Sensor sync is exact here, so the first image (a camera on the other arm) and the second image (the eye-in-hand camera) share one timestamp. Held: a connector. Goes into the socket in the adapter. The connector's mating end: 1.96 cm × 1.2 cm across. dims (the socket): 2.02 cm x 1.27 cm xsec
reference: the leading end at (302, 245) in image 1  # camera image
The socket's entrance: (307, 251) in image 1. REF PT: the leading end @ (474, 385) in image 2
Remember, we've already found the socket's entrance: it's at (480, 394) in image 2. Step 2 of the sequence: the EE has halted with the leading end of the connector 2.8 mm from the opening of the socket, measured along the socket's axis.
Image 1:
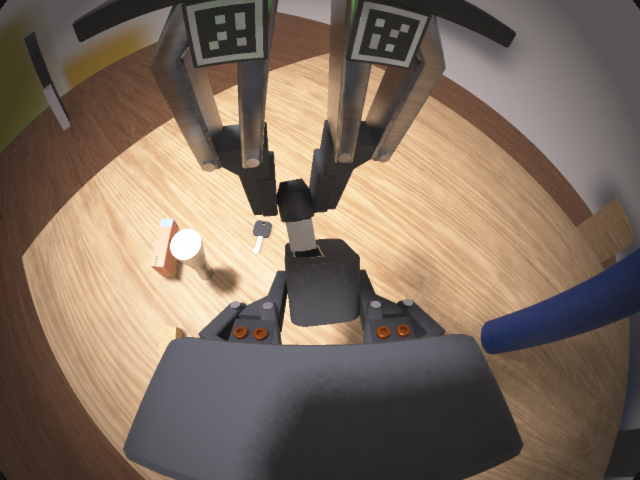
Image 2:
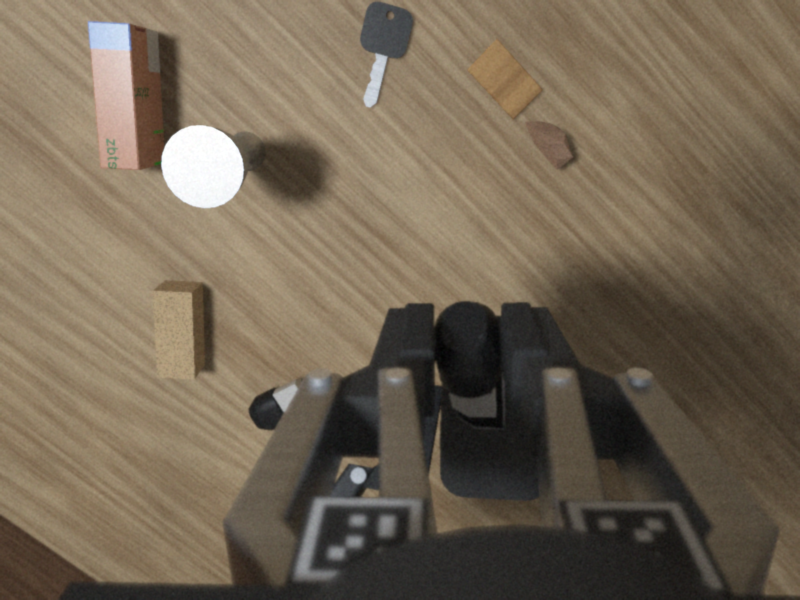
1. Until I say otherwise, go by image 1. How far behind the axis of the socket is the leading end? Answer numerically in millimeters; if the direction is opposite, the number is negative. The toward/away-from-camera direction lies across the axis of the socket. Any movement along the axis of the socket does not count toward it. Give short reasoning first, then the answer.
Image 1: leading end at (302, 245), socket at (307, 251)
Image 2: leading end at (474, 385), socket at (480, 394)
Let g be the gap along the axis, d the offset away from image 1's camera, and s the offset to the right in image 1
s ≈ -2.0 mm
In image 1 it looks 3.1 mm out along the axis: 0.96 g + 0.26 d = 3.1
In image 2 it looks 2.3 mm out along the axis: 0.43 g + 0.9 d + 0.05 s = 2.3
Solving: g = 2.9 mm, d = 1.3 mm
Answer: 1.3
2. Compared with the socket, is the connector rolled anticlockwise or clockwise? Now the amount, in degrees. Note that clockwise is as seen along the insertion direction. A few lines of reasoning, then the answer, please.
Across its leading end, its midline runs from (290, 248) to (314, 243)
Matched to the socket, that would run from (290, 248) to (314, 243)
So it's rolled about 0°
Answer: 0 degrees
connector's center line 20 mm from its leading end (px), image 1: (295, 206)
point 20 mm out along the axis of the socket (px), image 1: (304, 211)
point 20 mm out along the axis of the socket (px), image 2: (484, 360)
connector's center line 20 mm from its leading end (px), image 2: (468, 351)
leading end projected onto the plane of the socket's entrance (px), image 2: (473, 389)
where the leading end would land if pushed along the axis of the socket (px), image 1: (303, 251)
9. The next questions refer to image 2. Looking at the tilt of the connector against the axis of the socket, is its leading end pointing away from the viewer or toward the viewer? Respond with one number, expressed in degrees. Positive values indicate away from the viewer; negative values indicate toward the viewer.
1
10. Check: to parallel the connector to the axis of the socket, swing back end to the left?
no
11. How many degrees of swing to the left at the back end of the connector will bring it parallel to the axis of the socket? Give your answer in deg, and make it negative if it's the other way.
-6
